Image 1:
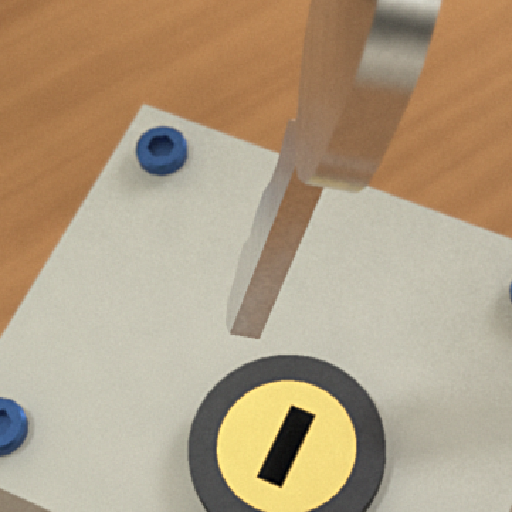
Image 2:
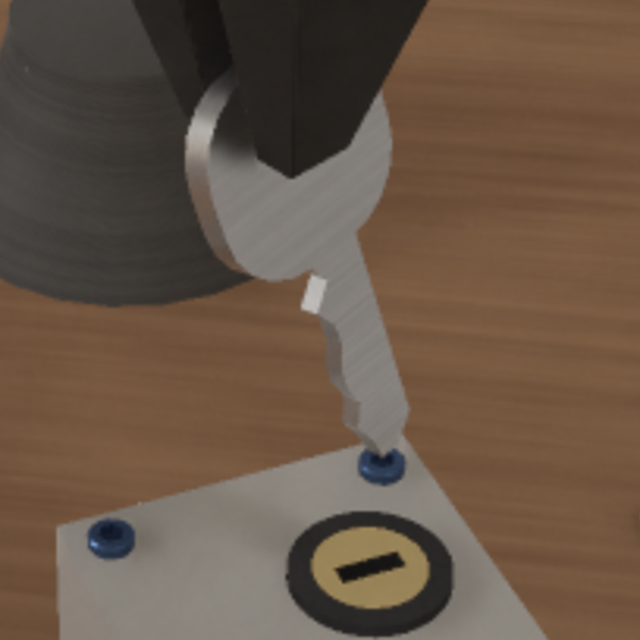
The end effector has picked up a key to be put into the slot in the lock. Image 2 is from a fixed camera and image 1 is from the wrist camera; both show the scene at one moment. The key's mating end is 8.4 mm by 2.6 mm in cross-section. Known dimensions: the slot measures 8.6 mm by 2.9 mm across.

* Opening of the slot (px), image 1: [286, 445]
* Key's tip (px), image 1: [240, 314]
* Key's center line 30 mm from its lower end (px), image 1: [328, 94]
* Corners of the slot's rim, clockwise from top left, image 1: [291, 404], [316, 415], [281, 488], [256, 477]
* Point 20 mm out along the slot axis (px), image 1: [276, 368]
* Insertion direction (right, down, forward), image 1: [0.03, 0.52, 0.85]
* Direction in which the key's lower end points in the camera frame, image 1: [-0.25, 0.62, 0.75]
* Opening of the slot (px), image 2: [370, 567]
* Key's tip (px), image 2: [382, 447]
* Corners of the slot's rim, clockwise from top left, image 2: [333, 568], [397, 551], [407, 566], [343, 583]
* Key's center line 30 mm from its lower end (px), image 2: [315, 235]
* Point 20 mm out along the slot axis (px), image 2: [380, 446]
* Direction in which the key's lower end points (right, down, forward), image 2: [0.35, 0.74, 0.57]
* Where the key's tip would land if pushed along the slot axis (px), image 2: [370, 593]
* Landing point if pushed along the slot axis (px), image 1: [258, 414]
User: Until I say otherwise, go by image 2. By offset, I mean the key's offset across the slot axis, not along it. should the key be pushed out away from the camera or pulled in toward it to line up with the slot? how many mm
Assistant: pushed out away from the camera, 4.6 mm
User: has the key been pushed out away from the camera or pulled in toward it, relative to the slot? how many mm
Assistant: pulled in toward the camera, 4.6 mm
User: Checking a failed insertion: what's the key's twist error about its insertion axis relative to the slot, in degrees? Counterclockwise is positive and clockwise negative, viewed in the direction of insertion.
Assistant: 21°
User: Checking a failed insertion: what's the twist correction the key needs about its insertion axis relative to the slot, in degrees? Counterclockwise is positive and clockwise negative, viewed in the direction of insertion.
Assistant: -21°
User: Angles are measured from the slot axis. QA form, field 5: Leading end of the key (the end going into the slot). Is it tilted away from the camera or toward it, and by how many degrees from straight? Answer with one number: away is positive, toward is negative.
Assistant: -4°
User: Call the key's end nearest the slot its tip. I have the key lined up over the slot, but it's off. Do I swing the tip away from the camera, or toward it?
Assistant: Away from the camera.
